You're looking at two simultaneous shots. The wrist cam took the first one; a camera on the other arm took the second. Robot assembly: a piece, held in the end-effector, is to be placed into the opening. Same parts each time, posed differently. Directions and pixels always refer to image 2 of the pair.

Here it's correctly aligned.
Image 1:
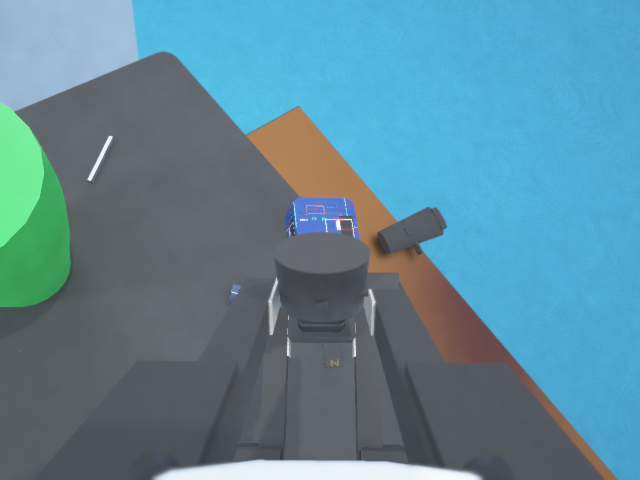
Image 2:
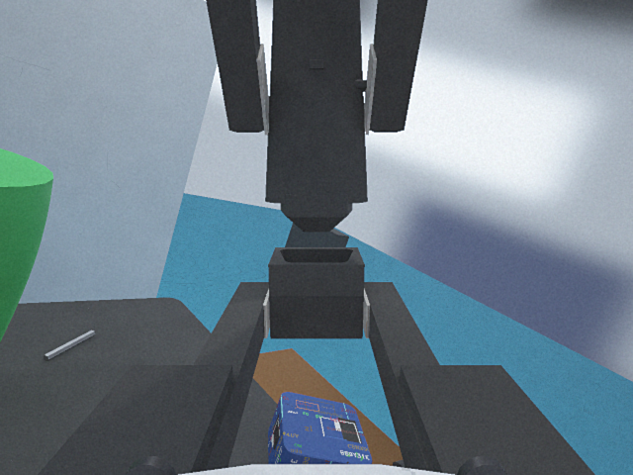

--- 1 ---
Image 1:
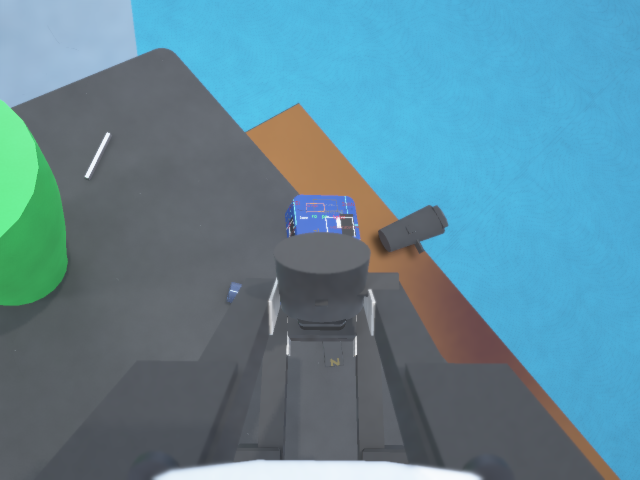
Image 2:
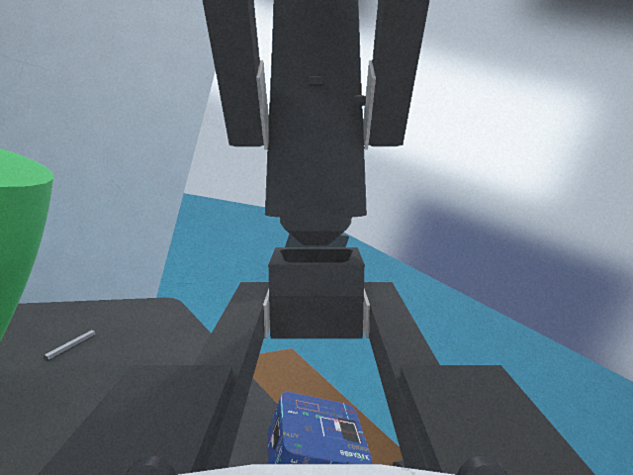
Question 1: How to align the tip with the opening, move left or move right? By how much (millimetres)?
0 mm
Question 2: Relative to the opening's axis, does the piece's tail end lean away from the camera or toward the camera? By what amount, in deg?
0 degrees
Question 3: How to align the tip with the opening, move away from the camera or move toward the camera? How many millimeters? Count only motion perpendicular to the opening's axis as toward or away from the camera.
0 mm

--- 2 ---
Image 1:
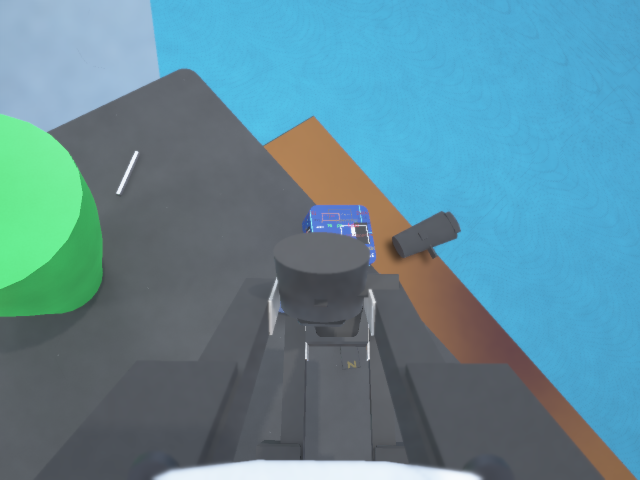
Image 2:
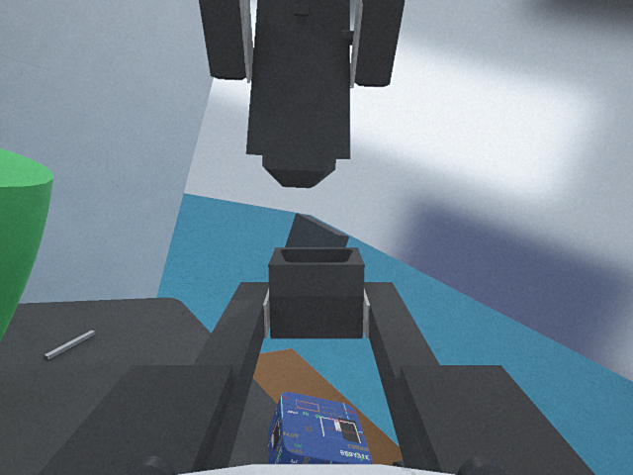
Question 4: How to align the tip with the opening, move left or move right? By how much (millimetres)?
right, 6 mm
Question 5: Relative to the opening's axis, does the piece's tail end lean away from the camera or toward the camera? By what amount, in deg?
0 degrees
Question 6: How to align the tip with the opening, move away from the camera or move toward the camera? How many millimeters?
toward, 1 mm
